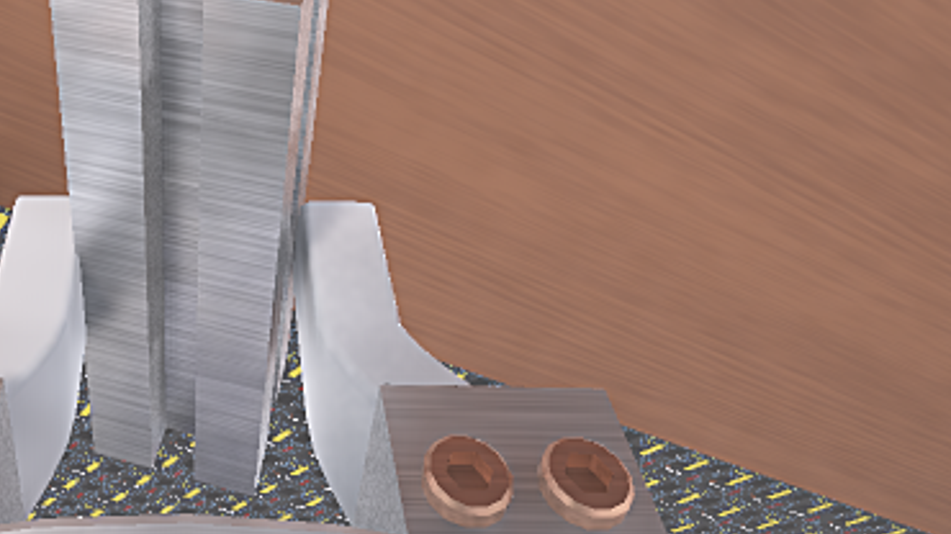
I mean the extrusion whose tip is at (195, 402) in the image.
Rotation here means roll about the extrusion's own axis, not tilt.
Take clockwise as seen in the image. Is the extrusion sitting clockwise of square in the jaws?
Yes
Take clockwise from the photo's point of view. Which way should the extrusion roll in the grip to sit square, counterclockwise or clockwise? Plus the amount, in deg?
14.8° counterclockwise
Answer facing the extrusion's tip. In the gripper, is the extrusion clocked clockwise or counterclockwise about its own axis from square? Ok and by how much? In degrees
14.8° counterclockwise
